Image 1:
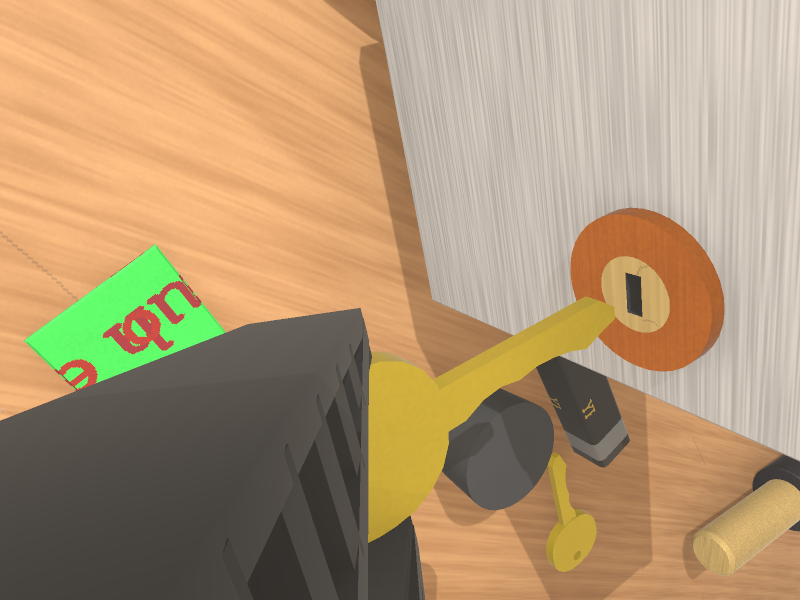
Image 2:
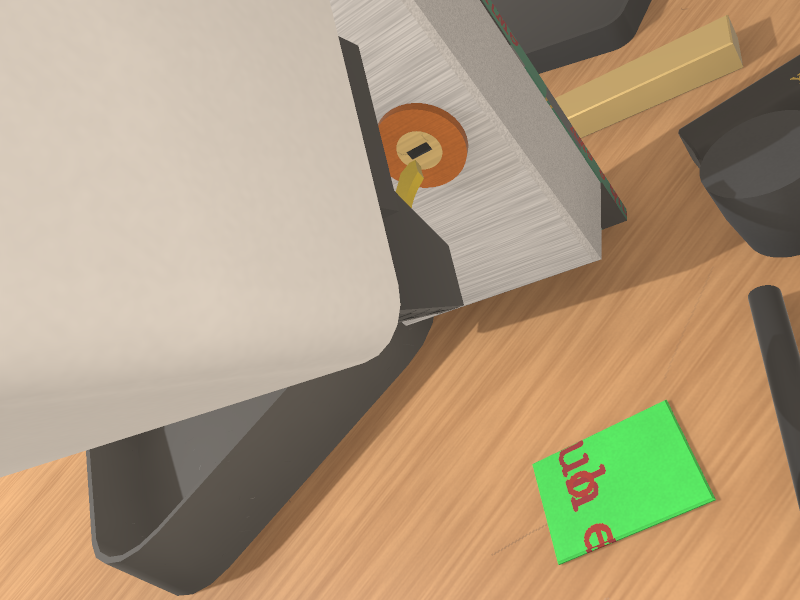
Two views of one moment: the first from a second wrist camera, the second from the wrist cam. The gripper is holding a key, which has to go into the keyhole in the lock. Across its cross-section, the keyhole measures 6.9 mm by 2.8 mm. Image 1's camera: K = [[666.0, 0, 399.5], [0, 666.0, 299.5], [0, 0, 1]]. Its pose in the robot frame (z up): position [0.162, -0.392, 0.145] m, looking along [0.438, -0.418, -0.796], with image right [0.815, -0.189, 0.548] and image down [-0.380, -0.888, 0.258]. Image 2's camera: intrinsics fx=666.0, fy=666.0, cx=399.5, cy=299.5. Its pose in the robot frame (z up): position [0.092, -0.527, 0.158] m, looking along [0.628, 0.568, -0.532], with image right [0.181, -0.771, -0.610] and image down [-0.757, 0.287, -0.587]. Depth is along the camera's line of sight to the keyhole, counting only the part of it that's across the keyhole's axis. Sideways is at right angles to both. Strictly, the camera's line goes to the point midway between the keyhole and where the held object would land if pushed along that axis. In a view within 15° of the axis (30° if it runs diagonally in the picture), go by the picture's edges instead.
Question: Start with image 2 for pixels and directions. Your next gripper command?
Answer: It's lined up and straight, so push it straight in.

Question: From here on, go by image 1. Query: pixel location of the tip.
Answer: [607, 310]

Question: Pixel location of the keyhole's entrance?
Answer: [634, 294]

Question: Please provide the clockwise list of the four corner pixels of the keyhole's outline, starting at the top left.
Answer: [625, 272], [641, 276], [642, 317], [627, 312]

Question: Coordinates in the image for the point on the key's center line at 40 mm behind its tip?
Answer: [385, 437]

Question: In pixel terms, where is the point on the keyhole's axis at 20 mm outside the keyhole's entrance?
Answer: [539, 348]

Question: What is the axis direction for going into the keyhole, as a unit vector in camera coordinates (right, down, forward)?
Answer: [0.81, -0.38, 0.44]

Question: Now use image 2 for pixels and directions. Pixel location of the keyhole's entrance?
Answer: [419, 150]

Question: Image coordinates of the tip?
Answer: [415, 164]

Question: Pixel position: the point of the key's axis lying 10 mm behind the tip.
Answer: [408, 189]

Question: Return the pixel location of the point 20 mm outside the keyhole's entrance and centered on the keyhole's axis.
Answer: [406, 200]

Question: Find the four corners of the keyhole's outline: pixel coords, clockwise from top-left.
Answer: [406, 152], [426, 141], [432, 149], [412, 159]

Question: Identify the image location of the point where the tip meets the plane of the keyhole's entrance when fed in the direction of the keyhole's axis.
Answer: [419, 150]

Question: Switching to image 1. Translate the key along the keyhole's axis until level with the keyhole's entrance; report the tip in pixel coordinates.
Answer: [634, 295]

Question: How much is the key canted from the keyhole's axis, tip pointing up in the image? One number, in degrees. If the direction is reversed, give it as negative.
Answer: 0
